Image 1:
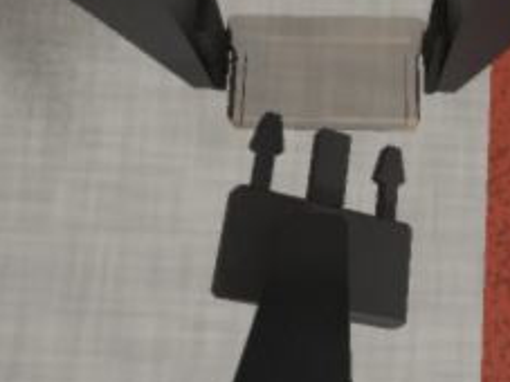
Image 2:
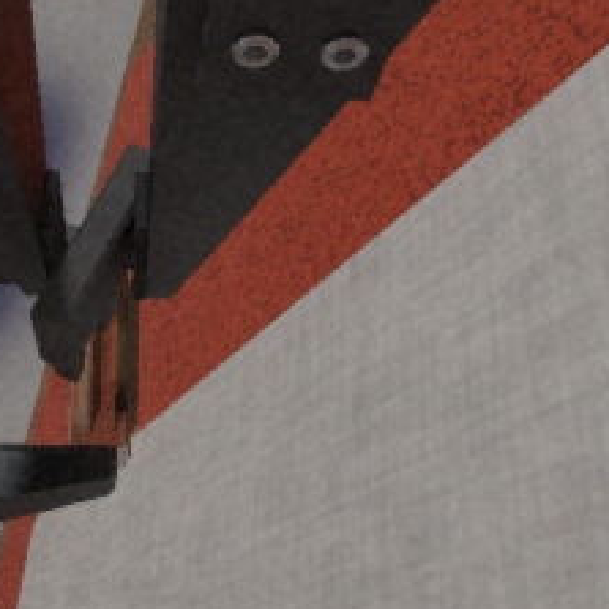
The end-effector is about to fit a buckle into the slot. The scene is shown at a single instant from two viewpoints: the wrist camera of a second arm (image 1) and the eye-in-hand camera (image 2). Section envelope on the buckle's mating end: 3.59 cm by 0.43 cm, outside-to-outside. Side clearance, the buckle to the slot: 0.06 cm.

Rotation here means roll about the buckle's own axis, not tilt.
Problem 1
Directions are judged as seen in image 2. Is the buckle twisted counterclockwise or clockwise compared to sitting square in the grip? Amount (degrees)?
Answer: 25° clockwise
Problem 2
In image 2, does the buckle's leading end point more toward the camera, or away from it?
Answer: away
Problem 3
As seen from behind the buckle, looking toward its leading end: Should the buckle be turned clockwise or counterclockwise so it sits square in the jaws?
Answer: counterclockwise
